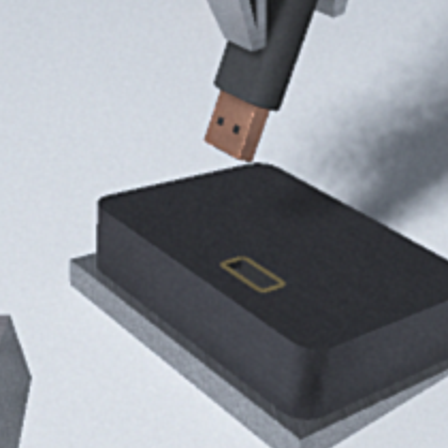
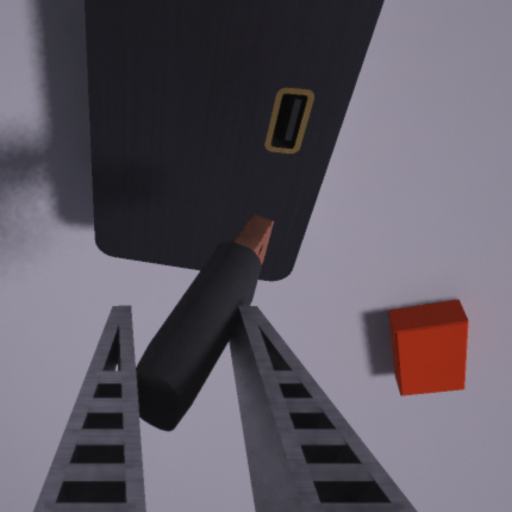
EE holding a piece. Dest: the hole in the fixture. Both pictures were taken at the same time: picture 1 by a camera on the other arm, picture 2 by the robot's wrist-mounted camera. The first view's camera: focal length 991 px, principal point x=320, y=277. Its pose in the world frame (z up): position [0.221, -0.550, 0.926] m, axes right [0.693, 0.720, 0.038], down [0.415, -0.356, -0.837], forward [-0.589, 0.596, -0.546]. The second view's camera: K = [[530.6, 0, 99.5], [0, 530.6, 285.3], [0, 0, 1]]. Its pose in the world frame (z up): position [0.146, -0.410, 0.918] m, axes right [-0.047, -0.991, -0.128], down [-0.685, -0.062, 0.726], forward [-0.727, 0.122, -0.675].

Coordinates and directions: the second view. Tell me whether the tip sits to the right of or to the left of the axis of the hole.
Left

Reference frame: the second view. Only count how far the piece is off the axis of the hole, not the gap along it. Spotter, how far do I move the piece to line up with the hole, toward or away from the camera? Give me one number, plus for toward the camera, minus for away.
+14.1 mm

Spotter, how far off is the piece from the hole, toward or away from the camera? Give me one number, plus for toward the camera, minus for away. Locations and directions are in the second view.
-14.1 mm

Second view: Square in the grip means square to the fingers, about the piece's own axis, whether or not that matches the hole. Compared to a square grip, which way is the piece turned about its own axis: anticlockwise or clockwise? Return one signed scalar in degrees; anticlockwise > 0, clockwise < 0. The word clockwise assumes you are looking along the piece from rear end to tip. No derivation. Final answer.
2

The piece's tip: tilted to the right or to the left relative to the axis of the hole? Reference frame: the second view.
Right

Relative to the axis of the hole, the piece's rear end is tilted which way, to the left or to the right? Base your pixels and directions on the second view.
Left
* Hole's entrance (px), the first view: x=252, y=274
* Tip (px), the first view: x=227, y=152
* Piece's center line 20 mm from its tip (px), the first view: x=258, y=62
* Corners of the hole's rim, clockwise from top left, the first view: x=224, y=264, x=243, y=259, x=280, y=283, x=262, y=289
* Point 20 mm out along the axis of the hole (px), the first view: x=261, y=188
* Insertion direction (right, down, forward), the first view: [-0.12, 0.87, 0.47]
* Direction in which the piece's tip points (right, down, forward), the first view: [-0.34, 0.91, 0.24]
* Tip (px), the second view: x=258, y=239
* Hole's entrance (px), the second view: x=288, y=122
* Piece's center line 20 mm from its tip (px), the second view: x=218, y=301
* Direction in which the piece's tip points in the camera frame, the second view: [0.54, -0.63, 0.56]
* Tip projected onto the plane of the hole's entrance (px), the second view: x=262, y=177
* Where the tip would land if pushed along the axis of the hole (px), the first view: x=219, y=243

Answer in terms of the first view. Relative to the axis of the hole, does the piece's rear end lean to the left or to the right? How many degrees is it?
13° right

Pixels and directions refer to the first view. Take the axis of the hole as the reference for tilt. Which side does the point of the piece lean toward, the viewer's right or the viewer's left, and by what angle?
The viewer's left, 13°
